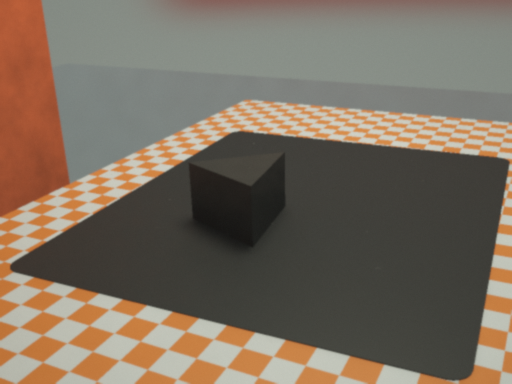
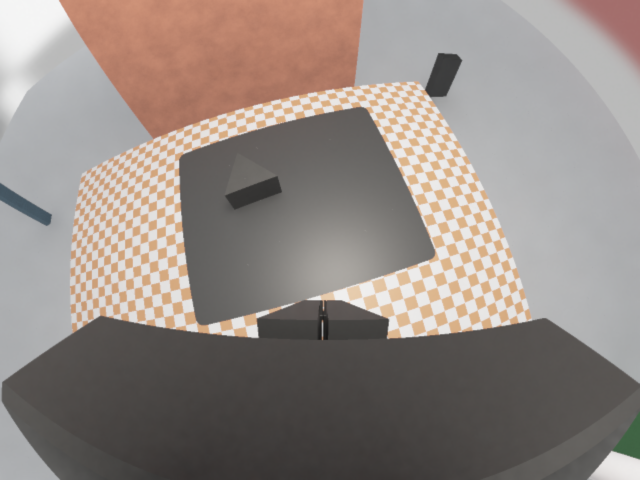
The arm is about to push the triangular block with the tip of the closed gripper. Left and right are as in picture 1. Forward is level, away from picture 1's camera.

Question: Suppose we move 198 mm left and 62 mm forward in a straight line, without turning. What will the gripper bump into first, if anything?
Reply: Nothing
